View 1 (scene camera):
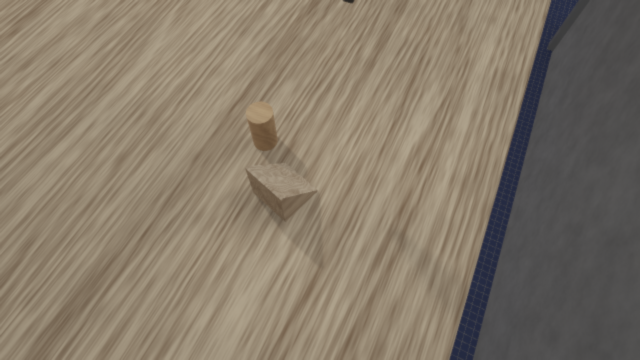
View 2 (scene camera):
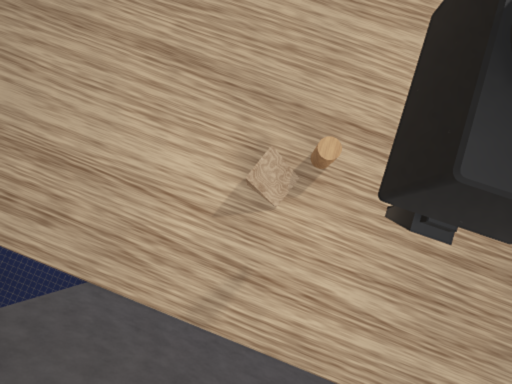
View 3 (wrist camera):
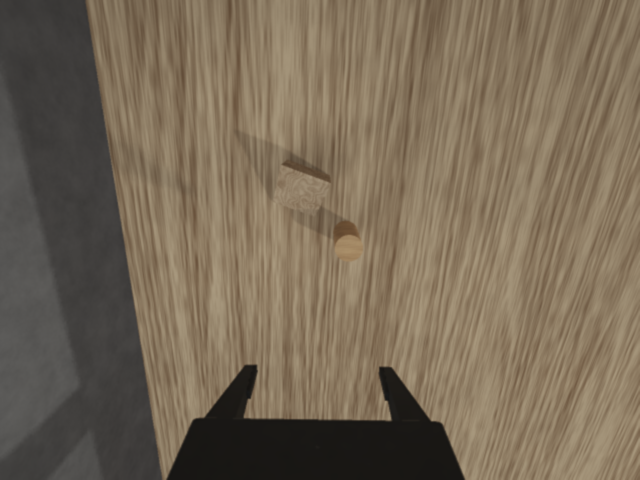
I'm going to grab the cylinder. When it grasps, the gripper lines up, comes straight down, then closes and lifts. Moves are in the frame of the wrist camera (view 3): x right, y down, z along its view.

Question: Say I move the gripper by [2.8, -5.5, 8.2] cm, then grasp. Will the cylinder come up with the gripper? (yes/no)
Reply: no

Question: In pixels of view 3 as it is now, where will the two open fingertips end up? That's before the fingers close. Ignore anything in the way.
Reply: [313, 256] and [395, 257]

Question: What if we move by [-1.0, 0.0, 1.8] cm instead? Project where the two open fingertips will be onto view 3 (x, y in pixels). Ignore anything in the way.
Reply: [247, 355] and [356, 357]

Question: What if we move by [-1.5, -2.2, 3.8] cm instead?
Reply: [245, 310] and [344, 311]
